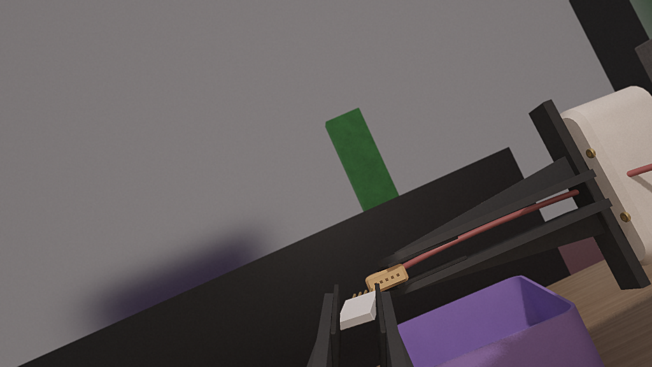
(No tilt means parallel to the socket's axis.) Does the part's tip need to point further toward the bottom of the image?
Yes

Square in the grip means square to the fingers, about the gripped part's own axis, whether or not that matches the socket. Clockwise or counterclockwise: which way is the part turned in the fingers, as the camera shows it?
counterclockwise

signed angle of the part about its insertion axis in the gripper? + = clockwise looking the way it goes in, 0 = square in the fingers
-23°

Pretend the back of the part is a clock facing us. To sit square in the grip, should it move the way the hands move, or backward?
It should move the way the hands move, 23°.

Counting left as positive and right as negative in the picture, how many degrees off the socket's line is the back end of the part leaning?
8°

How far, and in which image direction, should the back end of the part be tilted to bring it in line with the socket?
8° to the right

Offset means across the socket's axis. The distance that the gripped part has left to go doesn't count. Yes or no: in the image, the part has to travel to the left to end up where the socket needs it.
No

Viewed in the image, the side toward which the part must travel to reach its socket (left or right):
Right

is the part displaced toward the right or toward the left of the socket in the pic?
toward the left

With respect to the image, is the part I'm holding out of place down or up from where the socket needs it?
down

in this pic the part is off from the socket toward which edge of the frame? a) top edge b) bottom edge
b
